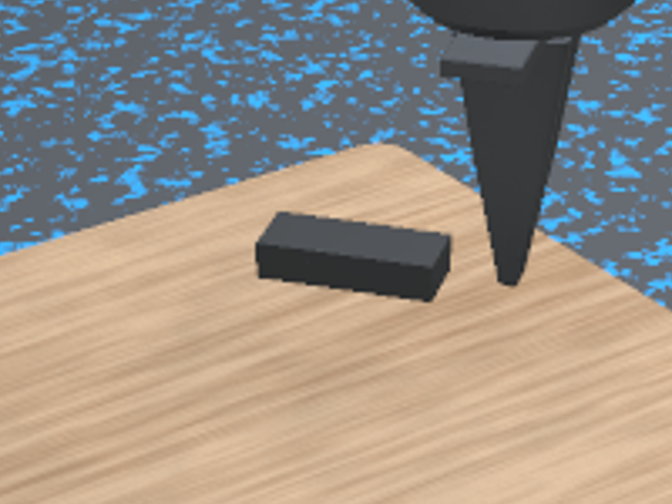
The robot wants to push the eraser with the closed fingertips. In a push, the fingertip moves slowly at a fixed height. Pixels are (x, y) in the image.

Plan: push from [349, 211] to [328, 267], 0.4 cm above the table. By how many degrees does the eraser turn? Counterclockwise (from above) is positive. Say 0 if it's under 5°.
33
